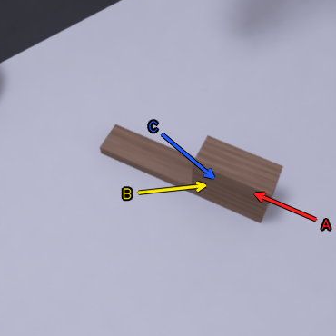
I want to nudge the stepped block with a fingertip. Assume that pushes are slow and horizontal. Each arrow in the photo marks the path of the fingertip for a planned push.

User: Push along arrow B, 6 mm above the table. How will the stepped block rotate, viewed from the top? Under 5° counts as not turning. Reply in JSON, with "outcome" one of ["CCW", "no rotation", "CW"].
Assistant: {"outcome": "CW"}
